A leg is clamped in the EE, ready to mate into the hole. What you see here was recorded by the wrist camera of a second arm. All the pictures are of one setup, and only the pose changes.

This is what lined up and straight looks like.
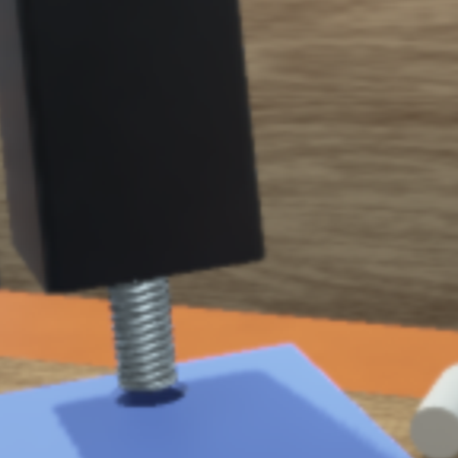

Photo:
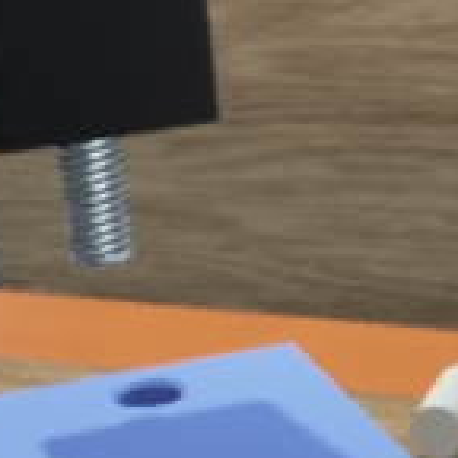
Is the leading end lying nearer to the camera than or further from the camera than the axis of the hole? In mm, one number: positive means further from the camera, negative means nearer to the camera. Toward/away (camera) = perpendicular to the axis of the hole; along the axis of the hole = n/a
-1
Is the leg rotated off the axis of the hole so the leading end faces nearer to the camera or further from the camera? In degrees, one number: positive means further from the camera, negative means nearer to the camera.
0
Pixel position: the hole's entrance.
[148, 392]

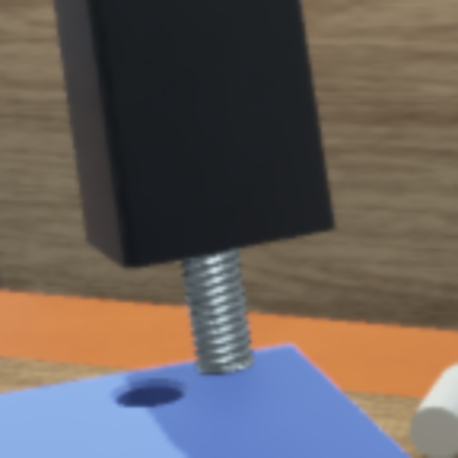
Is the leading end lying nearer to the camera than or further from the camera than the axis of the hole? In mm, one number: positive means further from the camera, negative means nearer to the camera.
7
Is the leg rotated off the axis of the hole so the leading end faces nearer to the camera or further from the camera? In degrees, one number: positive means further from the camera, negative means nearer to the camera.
-6
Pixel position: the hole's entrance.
[148, 392]

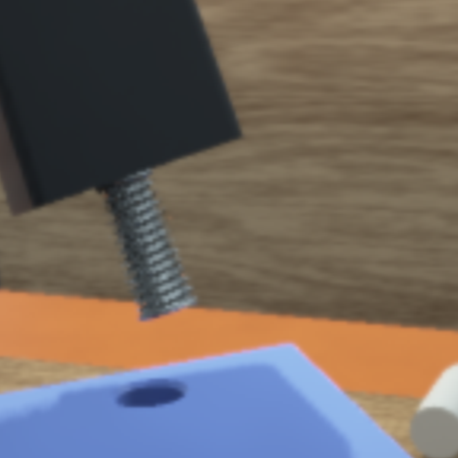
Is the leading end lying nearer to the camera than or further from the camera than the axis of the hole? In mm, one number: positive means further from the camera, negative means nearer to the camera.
2
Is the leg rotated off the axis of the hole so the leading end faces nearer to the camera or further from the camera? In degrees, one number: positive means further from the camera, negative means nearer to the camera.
-13
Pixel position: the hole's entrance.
[148, 392]

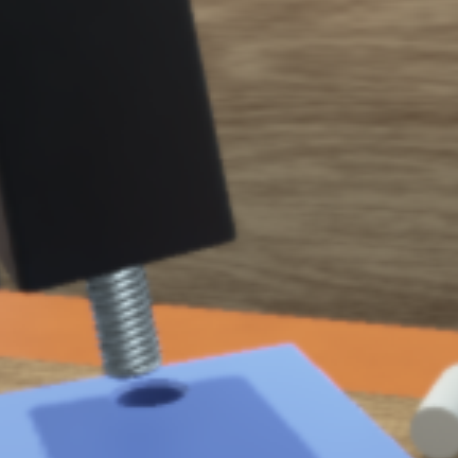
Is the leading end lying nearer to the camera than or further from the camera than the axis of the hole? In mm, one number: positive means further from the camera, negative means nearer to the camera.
1
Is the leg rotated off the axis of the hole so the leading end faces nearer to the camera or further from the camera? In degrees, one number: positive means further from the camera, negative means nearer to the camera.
2
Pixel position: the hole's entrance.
[148, 392]

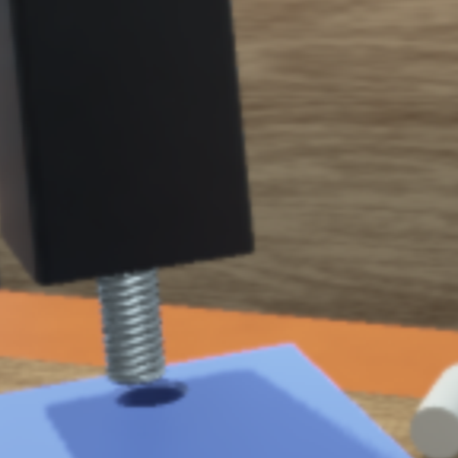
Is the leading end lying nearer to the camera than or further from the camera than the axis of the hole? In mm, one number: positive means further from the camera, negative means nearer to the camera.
1
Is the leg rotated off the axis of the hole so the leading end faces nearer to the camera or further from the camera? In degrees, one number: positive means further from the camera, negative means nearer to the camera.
0
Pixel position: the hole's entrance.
[148, 392]

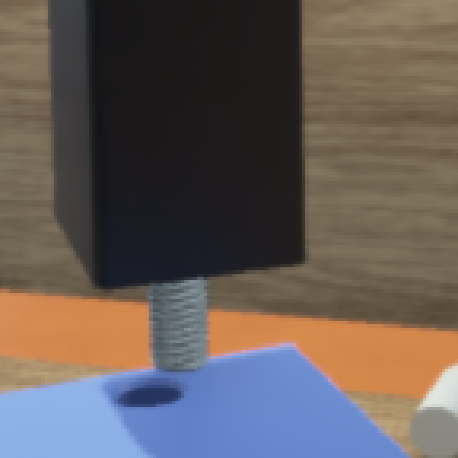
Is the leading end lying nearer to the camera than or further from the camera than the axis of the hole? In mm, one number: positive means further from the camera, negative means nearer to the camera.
12
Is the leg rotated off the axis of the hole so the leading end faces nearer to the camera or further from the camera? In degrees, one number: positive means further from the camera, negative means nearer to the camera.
7
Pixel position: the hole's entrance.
[148, 392]

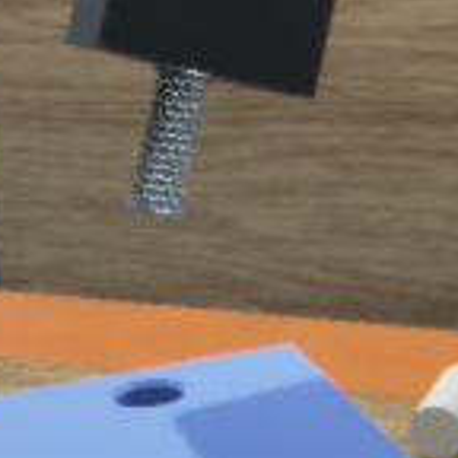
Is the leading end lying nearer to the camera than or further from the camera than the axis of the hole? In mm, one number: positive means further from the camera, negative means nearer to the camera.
3
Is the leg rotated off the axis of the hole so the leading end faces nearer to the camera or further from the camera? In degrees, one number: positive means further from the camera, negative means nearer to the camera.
-11
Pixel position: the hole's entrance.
[148, 392]
